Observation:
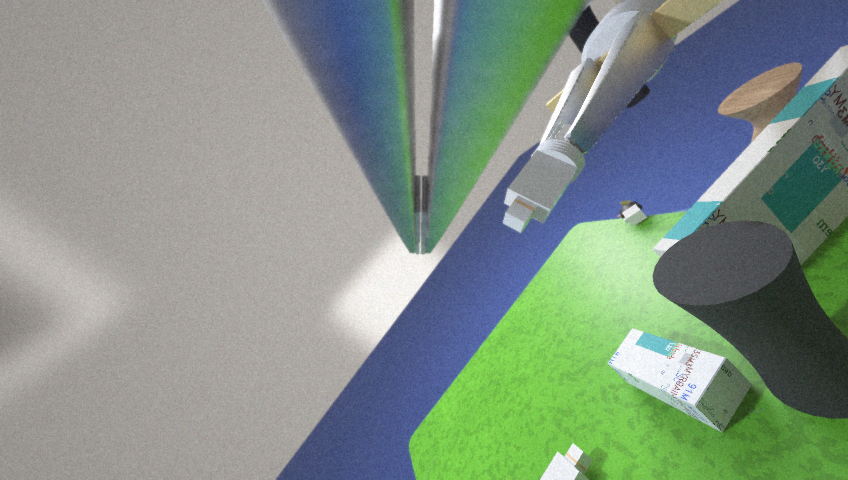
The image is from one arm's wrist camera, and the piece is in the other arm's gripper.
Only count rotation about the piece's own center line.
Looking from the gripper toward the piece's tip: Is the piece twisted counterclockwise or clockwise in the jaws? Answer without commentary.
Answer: Clockwise

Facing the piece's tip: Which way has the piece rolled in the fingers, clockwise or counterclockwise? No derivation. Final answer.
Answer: Counterclockwise

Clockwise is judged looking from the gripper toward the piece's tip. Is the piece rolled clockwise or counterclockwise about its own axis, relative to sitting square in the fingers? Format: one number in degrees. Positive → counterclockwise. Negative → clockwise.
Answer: -30

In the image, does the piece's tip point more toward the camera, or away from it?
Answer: Toward
